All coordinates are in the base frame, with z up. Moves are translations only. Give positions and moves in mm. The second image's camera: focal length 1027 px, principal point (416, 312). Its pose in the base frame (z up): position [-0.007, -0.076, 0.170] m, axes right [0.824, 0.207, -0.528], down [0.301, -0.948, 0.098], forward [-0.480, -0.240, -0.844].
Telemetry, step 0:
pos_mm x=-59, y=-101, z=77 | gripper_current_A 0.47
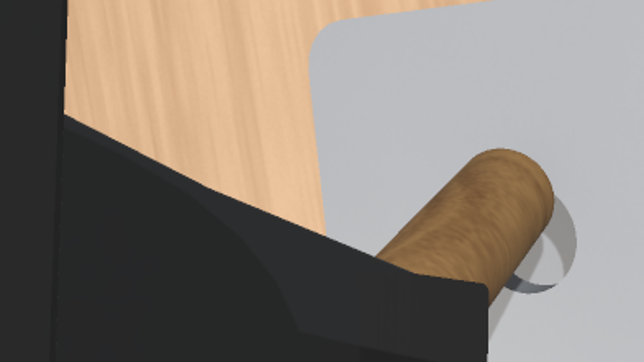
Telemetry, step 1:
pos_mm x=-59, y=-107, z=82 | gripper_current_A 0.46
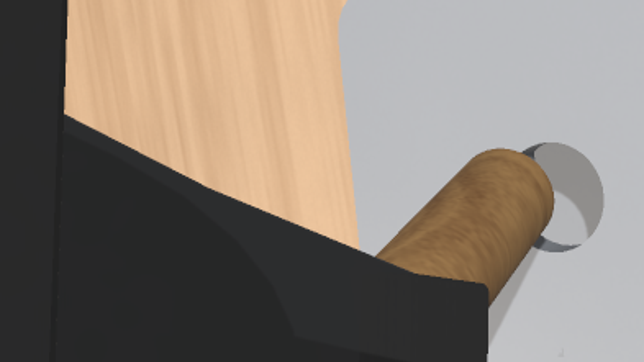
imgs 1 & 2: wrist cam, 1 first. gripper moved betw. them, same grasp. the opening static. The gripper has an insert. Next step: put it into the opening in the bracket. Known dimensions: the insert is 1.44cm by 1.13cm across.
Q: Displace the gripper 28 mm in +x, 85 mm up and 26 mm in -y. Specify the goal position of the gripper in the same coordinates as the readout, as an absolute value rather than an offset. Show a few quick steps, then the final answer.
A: Now at x=-59, y=-107, z=82
Move by x=28, y=-26, z=85
x: -59 + 28 = -31
y: -107 - 26 = -133
z: 82 + 85 = 167
Final answer: x=-31, y=-133, z=167
